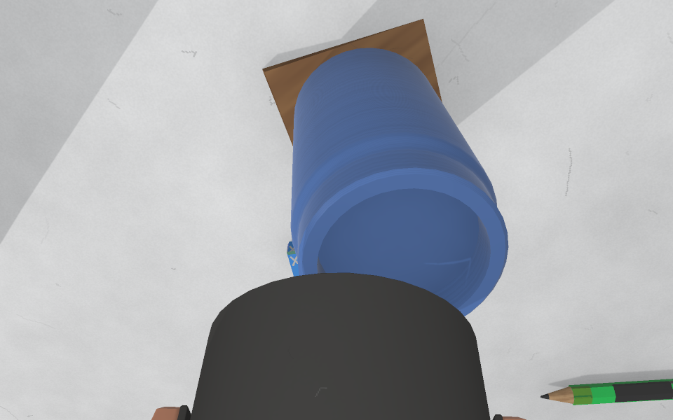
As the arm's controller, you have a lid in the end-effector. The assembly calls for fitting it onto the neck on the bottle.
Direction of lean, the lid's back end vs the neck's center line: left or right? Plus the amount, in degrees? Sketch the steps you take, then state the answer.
Leading end at [341, 353]
10 mm back along its center line: [340, 401]
If it were straight, that would be at [345, 393]
The difference has a component of 6.4 px left
At about 5.34 px/mm, that's 6.4 / 5.34 = 1.2 mm
Its back end leans asin(1.2 / 10) = 7° that way, so its leading end points right
So: 7 degrees left

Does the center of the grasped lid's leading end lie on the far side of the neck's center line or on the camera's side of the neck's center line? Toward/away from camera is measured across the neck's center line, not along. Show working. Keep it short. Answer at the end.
Leading end at [341, 353], neck at [404, 264]
Gap along the axis ≈ 18.1 mm
Pushed straight on, it lands at [336, 294]
Its miss has a component of 19.1 px away from the camera
Scale that way ≈ 3.44 px/mm
Offset = 19.1 / 3.44 = 5.6 mm
So: Far side

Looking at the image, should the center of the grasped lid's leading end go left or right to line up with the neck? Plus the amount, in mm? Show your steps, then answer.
Leading end at [341, 353], neck at [404, 264]
Gap along the axis ≈ 18.1 mm
Pushed straight on, it lands at [336, 294]
Its miss has a component of 71.4 px left
Scale that way ≈ 4.42 px/mm
Offset = 71.4 / 4.42 = 16.2 mm
So: 16.2 mm right

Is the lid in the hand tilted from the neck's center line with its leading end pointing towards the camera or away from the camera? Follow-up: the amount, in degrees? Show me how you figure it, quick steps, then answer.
Leading end at [341, 353]
10 mm back along its center line: [340, 401]
If it were straight, that would be at [345, 393]
The difference has a component of 7.9 px away from the camera
At about 3.6 px/mm, that's 7.9 / 3.6 = 2.2 mm
Its back end leans asin(2.2 / 10) = 13° that way, so its leading end points towards the camera
So: 13 degrees towards
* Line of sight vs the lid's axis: 60 degrees
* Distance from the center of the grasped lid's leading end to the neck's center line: 17.1 mm
